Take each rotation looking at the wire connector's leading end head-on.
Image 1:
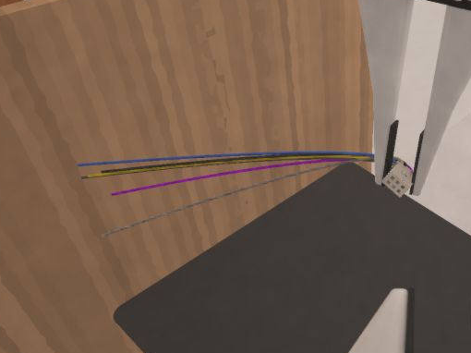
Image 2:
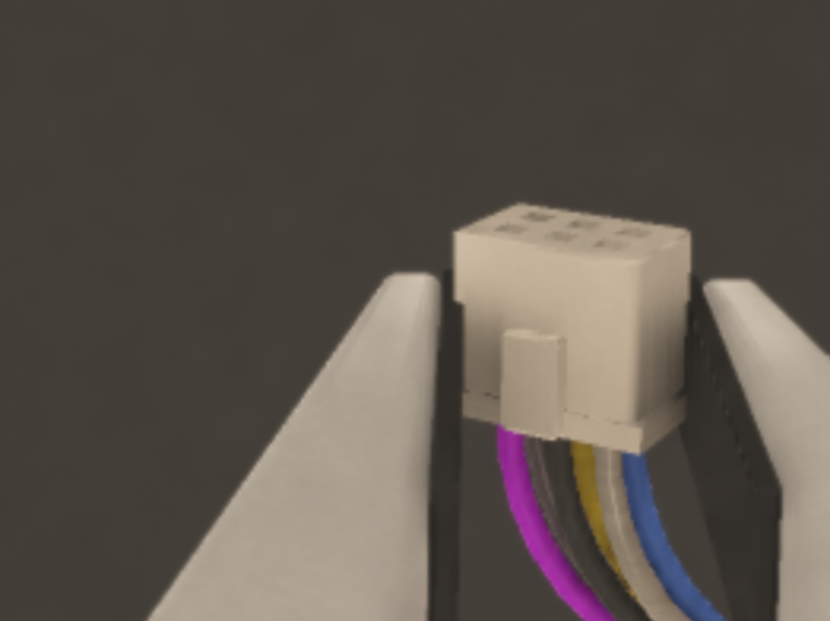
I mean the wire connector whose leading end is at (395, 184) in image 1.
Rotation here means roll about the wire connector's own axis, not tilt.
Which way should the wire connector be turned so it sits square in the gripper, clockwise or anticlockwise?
anticlockwise
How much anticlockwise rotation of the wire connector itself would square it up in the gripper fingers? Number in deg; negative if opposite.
29
